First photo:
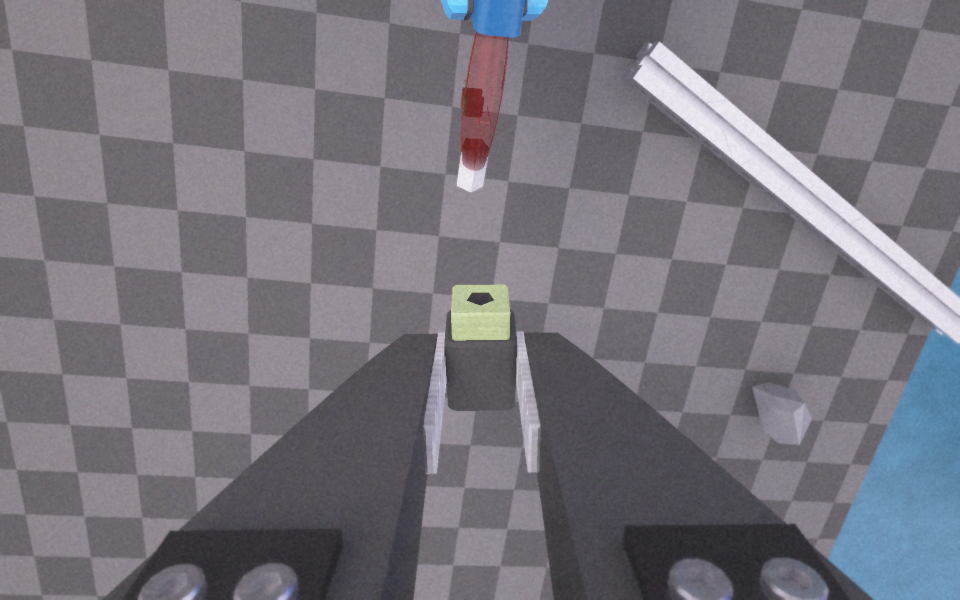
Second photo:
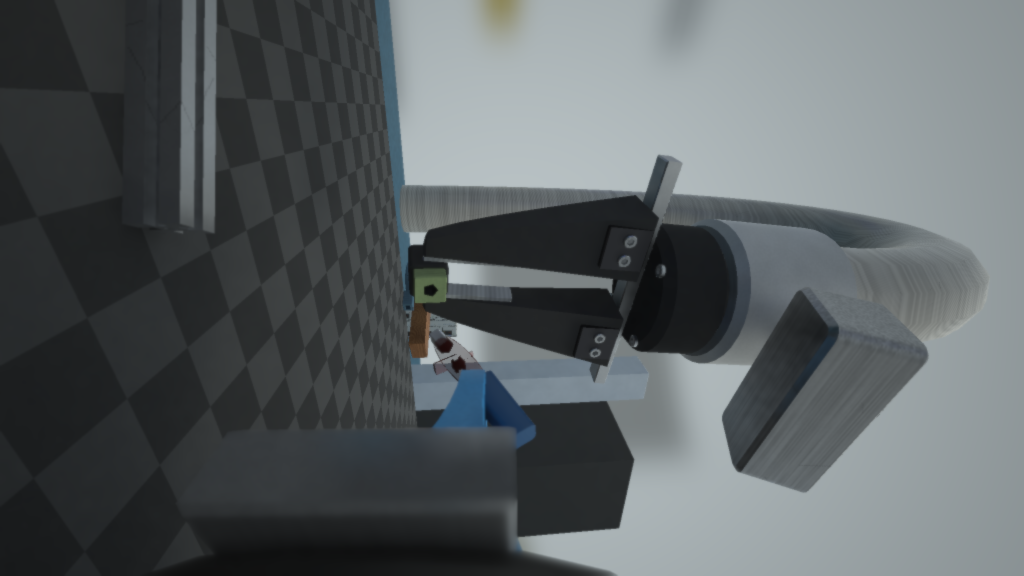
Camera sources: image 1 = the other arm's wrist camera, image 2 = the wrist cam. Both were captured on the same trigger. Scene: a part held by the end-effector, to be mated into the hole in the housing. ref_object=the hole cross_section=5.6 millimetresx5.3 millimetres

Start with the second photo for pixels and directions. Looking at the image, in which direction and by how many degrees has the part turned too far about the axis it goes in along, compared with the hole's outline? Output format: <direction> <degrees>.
counterclockwise 8
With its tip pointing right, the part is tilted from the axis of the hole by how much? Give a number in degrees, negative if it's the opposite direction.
-19
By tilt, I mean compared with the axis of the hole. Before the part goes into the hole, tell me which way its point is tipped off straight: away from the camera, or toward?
Away
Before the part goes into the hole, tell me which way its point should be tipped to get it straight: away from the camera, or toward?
Toward
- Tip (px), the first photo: (469, 184)
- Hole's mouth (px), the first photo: (480, 298)
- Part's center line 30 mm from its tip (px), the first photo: (495, 13)
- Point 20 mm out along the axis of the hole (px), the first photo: (479, 204)
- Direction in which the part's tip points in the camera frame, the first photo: [-0.14, 0.65, 0.75]
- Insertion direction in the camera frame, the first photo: [0.01, 0.86, 0.51]
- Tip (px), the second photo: (435, 335)
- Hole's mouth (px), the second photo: (430, 290)
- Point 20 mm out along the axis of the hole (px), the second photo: (435, 323)
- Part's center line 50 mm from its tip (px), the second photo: (523, 436)
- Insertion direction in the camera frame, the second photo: [-0.25, -0.54, 0.80]
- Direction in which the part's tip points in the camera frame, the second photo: [-0.55, -0.38, 0.74]
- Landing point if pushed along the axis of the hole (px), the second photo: (430, 294)
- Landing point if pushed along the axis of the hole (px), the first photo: (471, 298)
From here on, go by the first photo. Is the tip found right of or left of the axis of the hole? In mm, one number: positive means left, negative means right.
1.8
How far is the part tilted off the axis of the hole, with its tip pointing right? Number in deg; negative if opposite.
-8
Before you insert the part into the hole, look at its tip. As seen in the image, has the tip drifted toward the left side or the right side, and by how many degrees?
The left side, 8 degrees
